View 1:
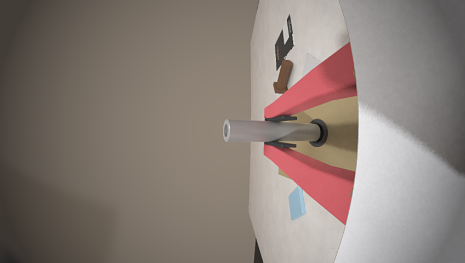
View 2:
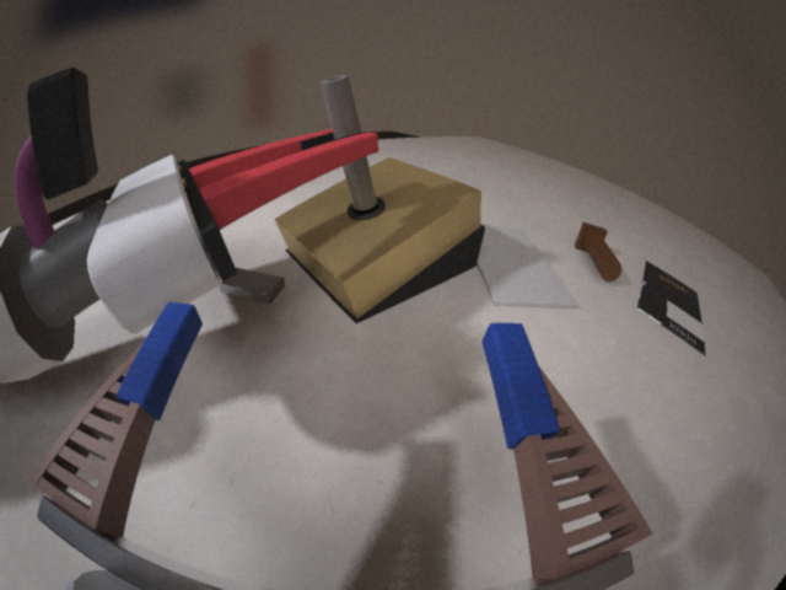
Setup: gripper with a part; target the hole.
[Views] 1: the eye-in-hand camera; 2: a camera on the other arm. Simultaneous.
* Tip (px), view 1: (314, 132)
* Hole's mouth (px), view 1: (316, 132)
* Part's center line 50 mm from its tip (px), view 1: (268, 131)
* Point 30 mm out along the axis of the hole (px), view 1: (291, 132)
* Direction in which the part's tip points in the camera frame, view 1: [0.95, 0.02, 0.32]
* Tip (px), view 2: (365, 203)
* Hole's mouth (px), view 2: (365, 206)
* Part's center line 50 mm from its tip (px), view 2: (347, 133)
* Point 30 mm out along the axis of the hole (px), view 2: (355, 166)
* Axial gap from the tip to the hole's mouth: 2.5 mm
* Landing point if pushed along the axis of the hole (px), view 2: (365, 206)
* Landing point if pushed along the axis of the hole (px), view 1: (316, 132)
